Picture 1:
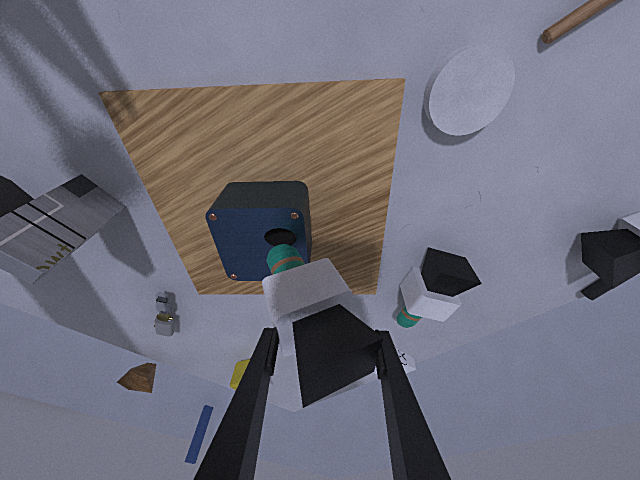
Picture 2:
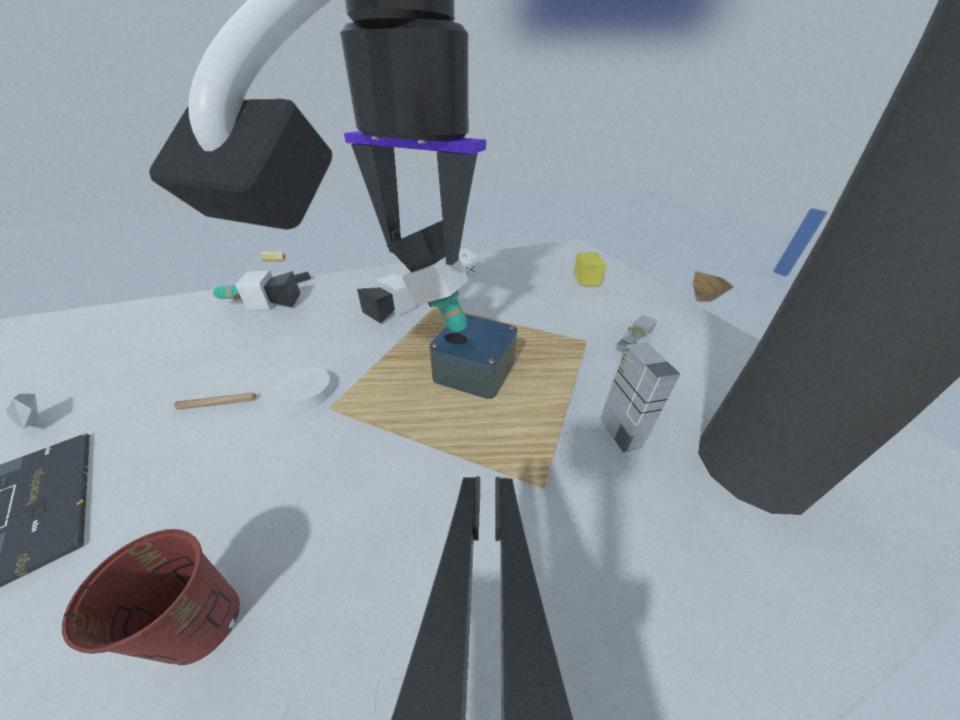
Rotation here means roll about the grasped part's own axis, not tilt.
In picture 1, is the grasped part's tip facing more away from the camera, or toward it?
Away
